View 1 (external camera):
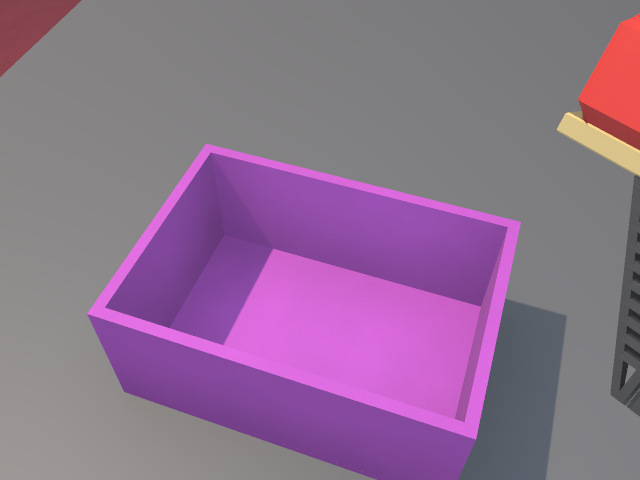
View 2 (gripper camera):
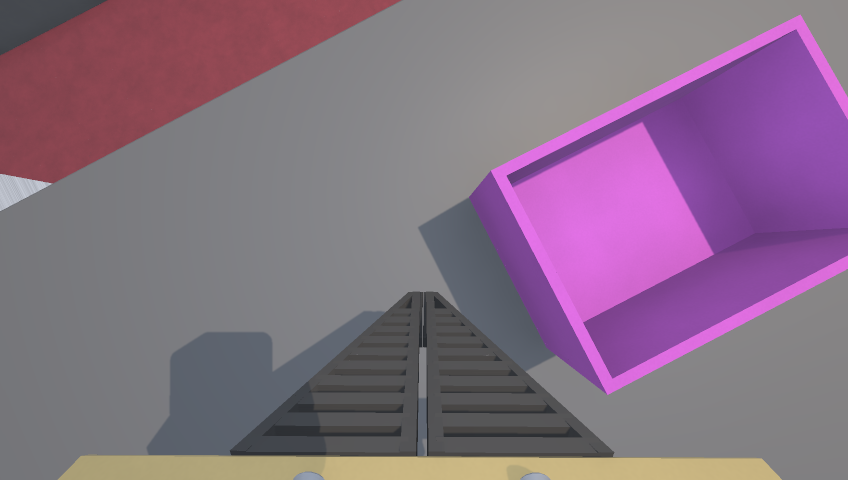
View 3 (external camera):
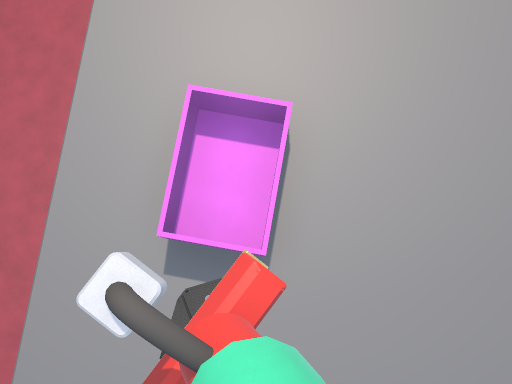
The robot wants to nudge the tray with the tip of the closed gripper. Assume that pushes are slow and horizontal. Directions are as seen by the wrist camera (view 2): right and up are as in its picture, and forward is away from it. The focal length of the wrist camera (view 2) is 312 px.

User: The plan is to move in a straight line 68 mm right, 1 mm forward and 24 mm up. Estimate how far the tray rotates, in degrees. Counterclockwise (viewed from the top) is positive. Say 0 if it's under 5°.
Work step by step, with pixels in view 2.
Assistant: The push goes from [423, 296] to [611, 228].
In view 2, it goes mostly right.
The center of mass is at [641, 211]. Projected to the push's height, it's at [692, 202].
The push's line passes through the center of mass.
Pushing right, through the center of mass, slides it with almost no turn.
Answer: 0

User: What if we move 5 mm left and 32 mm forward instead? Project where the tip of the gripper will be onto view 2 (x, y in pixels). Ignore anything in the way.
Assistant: [412, 283]

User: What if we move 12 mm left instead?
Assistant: [388, 296]

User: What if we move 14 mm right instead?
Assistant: [461, 296]

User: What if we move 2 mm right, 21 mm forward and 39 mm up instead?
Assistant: [428, 197]

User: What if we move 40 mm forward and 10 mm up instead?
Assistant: [423, 260]

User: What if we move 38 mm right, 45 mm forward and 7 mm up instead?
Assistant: [498, 266]
